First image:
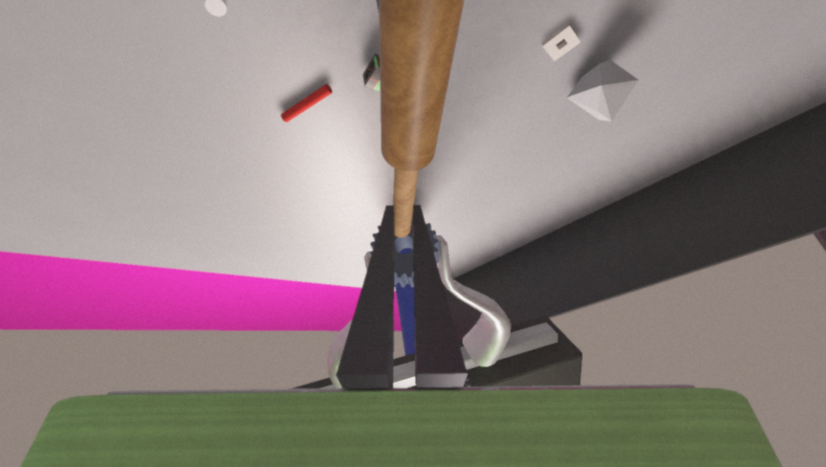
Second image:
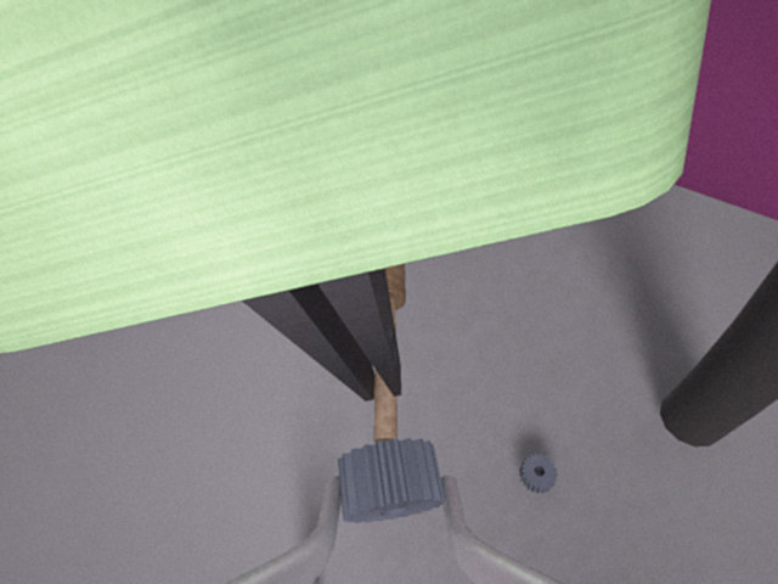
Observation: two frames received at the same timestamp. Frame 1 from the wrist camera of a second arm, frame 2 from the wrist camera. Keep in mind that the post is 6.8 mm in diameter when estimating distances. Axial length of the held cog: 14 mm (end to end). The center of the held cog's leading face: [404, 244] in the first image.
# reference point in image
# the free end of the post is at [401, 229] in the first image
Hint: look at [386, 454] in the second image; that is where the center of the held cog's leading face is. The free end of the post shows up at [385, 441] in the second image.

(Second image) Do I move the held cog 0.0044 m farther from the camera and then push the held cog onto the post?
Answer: No. Swing the held cog's back end 9° left, pivoting on its leading end. Then make that move, and push it straight on.
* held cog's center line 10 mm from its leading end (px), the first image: [406, 253]
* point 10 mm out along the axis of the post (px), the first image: [400, 239]
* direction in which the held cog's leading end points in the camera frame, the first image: [-0.08, -0.37, -0.92]
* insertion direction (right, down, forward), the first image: [0.06, -0.42, -0.90]
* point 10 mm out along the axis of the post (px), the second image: [385, 478]
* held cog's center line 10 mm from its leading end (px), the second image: [392, 493]
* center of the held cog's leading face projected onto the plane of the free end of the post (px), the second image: [386, 436]
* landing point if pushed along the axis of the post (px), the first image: [404, 239]
